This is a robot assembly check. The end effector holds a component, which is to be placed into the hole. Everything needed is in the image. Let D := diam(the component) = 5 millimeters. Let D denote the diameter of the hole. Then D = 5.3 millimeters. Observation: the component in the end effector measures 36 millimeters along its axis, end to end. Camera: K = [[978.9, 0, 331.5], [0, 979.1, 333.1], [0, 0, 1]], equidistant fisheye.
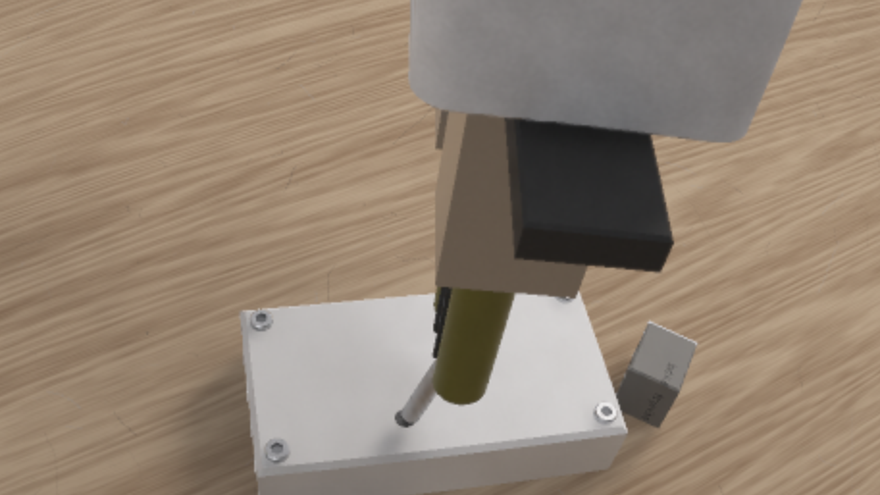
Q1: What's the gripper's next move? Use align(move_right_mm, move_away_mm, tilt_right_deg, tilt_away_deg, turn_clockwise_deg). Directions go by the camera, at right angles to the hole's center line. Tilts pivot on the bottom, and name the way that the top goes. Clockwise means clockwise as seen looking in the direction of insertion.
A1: align(-1.1, 1.4, -15, -6, 0)
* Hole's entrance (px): [405, 418]
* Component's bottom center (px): [410, 414]
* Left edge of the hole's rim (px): [394, 416]
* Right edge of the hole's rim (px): [415, 420]
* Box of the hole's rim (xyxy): [394, 409, 415, 427]
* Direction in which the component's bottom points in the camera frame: [-0.30, 0.59, 0.75]
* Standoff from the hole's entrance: 4 mm
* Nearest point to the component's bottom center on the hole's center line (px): [407, 409]
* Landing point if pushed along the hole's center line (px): [408, 423]
